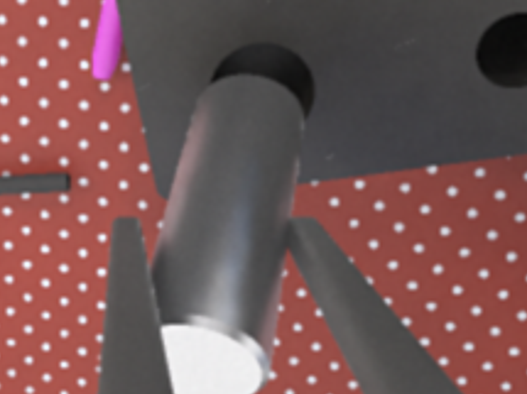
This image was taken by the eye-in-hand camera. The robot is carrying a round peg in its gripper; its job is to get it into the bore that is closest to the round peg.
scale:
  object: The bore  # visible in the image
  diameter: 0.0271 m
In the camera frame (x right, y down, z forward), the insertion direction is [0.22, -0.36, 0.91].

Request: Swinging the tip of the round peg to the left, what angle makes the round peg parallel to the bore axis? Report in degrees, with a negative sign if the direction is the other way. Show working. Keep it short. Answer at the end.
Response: Tip at [249, 114]
50 mm back along its center line: [216, 269]
If it were straight, that would be at [246, 195]
The difference has a component of 31.3 px to the left
At about 5.24 px/mm, that's 31.3 / 5.24 = 6.0 mm
Its back end leans asin(6.0 / 50) = 7° that way, so its tip points to the right
Final answer: 7
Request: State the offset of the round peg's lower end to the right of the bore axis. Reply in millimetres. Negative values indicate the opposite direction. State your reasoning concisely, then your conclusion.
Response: Tip at [249, 114], bore at [261, 93]
Gap along the axis ≈ 18.7 mm
Pushed straight in, it lands at [249, 93]
Its miss has a component of 11.6 px to the left
Scale that way ≈ 3.91 px/mm
Offset = 11.6 / 3.91 = 3.0 mm
Final answer: -3.0
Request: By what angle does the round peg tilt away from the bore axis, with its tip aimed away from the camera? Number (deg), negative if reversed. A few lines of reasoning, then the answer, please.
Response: If it were straight, the round peg would be seen about 18° from end-on
It's seen about 39° from end-on
Its back end leans 39 - 18 = 21° further from the camera, so its tip points nearer to the camera
Final answer: -21
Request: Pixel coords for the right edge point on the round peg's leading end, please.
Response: [298, 118]
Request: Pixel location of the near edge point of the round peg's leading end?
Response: [246, 76]
